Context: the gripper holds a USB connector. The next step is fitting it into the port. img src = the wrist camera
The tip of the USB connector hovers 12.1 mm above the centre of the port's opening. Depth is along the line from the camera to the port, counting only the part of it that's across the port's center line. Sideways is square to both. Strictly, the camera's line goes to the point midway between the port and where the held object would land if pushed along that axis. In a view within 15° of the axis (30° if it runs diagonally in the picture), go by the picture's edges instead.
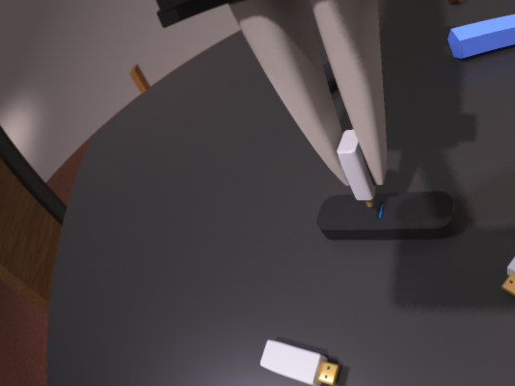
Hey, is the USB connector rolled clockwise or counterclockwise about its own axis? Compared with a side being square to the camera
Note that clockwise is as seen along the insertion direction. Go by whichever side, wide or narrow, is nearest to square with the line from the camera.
clockwise
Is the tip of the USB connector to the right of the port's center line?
no
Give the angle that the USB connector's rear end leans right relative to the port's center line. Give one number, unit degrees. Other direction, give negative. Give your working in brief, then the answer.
Bottom at (371, 199)
30 mm back along its center line: (351, 146)
If it were straight, that would be at (348, 145)
The difference has a component of 2.0 px right
At about 2.84 px/mm, that's 2.0 / 2.84 = 0.7 mm
Its rear end leans asin(0.7 / 30) = 1° that way, so its bottom points left
Answer: +1
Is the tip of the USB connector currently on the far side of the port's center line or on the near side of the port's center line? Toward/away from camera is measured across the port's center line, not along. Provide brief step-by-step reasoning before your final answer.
Bottom at (371, 199), port at (380, 210)
Gap along the axis ≈ 12.1 mm
Pushed straight in, it lands at (379, 216)
Its miss has a component of 5.5 px to the near side
Scale that way ≈ 1.72 px/mm
Offset = 5.5 / 1.72 = 3.2 mm
Answer: near side
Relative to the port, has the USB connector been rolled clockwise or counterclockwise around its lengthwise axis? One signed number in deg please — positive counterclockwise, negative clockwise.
0
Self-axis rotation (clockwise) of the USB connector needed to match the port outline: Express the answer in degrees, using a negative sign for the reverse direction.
0
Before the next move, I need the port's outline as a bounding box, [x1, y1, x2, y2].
[376, 202, 385, 218]
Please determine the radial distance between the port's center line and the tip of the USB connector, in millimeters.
3.6
